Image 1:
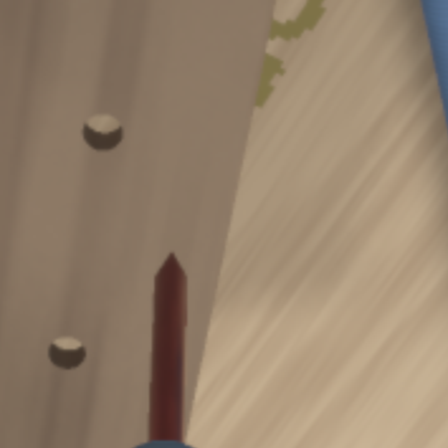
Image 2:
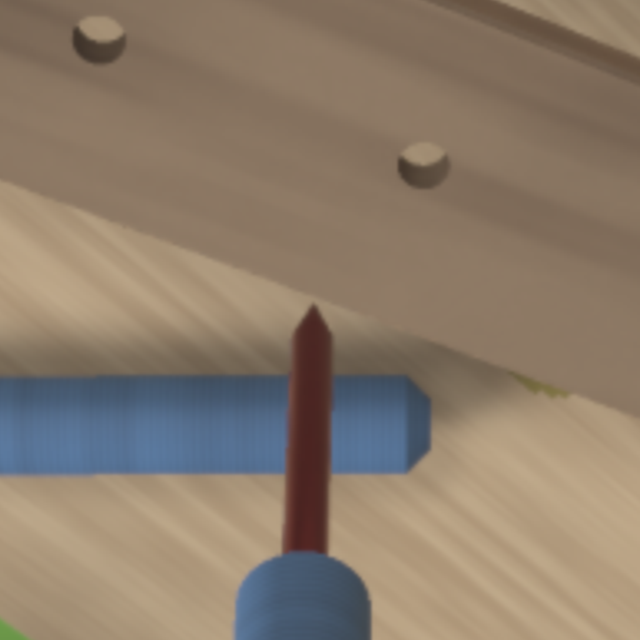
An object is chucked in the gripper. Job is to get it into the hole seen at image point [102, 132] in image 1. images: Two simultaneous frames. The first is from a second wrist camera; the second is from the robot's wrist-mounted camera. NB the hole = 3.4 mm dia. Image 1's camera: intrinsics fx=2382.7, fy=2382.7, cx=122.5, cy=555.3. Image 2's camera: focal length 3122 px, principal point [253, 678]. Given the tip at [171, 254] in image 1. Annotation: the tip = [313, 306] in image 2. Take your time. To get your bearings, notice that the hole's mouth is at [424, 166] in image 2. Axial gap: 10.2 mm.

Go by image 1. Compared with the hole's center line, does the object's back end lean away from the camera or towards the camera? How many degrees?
0°
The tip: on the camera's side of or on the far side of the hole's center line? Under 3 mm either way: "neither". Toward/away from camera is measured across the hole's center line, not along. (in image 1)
Far side
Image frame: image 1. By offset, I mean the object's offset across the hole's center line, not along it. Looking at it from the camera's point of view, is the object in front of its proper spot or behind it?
behind
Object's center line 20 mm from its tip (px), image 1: [167, 391]
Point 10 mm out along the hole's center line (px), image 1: [97, 191]
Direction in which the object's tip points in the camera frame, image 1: [0.03, -0.62, 0.78]
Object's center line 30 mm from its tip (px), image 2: [304, 588]
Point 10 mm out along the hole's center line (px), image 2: [425, 244]
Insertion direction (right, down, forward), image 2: [0.03, -0.62, 0.78]
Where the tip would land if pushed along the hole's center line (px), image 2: [316, 225]
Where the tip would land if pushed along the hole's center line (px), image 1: [173, 192]
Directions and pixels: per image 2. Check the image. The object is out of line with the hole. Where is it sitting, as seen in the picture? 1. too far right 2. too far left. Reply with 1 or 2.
2
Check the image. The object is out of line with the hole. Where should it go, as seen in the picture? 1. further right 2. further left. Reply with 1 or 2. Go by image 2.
1
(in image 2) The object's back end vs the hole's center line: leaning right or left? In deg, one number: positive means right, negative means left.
0
